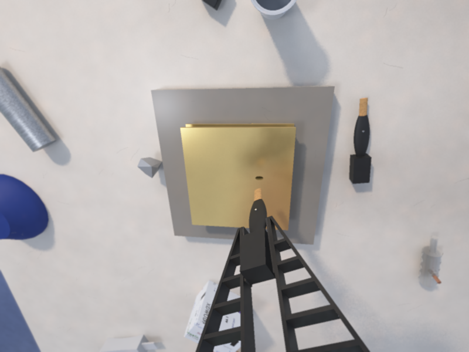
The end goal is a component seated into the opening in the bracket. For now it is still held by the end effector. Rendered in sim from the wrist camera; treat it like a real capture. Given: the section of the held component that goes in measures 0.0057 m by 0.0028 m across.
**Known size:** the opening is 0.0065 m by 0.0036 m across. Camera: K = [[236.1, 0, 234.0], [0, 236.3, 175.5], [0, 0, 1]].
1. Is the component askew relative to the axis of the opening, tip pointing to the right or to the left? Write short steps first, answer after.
Tip at (258, 190)
50 mm back along its center line: (257, 243)
If it were straight, that would be at (253, 234)
The difference has a component of 4.7 px to the right
At about 1.91 px/mm, that's 4.7 / 1.91 = 2.5 mm
Its tail end leans asin(2.5 / 50) = 3° that way, so its tip points to the left
=> left
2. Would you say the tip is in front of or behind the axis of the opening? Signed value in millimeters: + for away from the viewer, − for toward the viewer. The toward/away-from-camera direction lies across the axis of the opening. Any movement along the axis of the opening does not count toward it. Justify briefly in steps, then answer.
Tip at (258, 190), opening at (259, 178)
Gap along the axis ≈ 24.4 mm
Pushed straight in, it lands at (259, 176)
Its miss has a component of 1.8 px toward the viewer
Scale that way ≈ 1.13 px/mm
Offset = 1.8 / 1.13 = 1.6 mm
=> -1.6
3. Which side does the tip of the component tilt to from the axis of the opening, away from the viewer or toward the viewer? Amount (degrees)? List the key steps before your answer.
If it were straight, the component would be seen about 28° from end-on
It's seen about 34° from end-on
Its tail end leans 34 - 28 = 6° away from the viewer, so its tip points toward the viewer
=> 6 degrees toward
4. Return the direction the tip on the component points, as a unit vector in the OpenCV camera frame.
[0.09, -0.51, 0.85]
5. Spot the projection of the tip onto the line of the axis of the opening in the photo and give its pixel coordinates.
(258, 192)
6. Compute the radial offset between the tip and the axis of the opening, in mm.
1.6
